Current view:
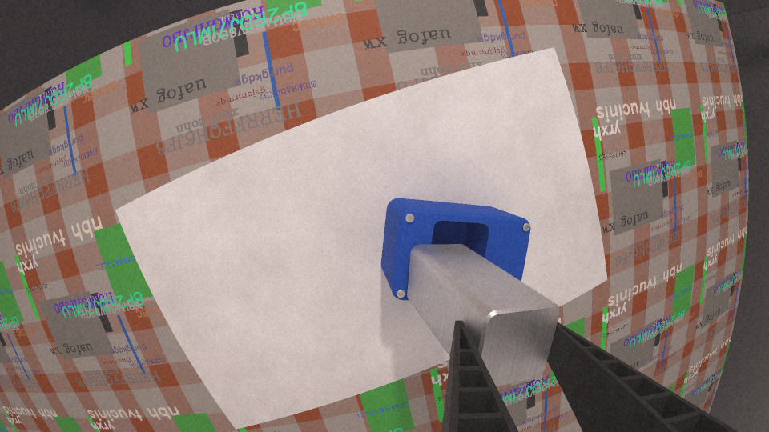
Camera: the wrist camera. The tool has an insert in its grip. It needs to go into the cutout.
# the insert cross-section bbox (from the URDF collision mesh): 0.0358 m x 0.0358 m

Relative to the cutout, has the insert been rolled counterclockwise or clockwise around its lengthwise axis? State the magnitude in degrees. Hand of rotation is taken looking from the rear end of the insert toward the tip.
3° counterclockwise
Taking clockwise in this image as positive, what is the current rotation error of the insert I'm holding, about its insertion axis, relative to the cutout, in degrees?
-3°
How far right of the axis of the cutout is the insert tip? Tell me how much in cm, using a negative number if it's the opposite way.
-1.46
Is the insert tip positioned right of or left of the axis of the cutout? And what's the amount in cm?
1.46 cm left
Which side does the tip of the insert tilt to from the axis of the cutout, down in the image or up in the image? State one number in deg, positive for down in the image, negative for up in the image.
-2
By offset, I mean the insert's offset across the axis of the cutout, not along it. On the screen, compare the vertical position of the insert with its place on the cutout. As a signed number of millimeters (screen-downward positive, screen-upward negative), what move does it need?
-11.7 mm
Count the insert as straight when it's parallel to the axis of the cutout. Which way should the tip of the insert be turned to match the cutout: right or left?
Right
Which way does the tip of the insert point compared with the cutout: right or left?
Left
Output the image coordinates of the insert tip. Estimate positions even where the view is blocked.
x=436, y=272
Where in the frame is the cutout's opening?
x=458, y=251
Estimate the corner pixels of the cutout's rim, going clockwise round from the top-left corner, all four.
x=434, y=219, x=490, y=224, x=481, y=280, x=426, y=278
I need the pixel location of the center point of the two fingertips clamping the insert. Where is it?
x=504, y=337
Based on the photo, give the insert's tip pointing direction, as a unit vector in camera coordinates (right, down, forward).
[-0.22, -0.20, 0.96]
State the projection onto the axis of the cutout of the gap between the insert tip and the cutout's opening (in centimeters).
0.34
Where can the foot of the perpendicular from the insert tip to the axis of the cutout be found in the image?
x=460, y=252
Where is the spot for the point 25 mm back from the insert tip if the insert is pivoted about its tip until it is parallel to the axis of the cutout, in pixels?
x=449, y=287
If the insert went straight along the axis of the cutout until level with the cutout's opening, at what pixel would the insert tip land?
x=435, y=270
